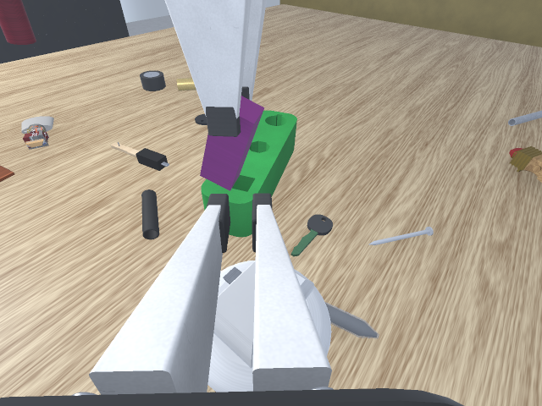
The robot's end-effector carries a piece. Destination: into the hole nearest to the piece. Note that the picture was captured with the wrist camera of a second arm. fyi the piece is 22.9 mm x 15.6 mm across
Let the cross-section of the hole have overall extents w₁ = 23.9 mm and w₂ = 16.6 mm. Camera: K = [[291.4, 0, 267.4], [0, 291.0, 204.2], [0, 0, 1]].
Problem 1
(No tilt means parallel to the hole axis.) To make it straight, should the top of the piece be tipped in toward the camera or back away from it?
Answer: It should be tipped 16 degrees back away from the camera.
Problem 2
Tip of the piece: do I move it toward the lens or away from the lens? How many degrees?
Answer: Toward the lens, 16°
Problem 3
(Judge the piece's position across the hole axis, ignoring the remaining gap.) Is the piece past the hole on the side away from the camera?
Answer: No
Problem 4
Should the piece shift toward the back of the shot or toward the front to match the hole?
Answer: Toward the back
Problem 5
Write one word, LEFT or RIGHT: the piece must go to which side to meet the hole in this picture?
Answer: RIGHT
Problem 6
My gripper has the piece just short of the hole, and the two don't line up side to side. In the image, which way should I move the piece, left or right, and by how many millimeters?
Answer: Right, 11.2 mm
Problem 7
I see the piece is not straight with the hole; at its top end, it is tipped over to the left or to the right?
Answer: It is tipped to the right.
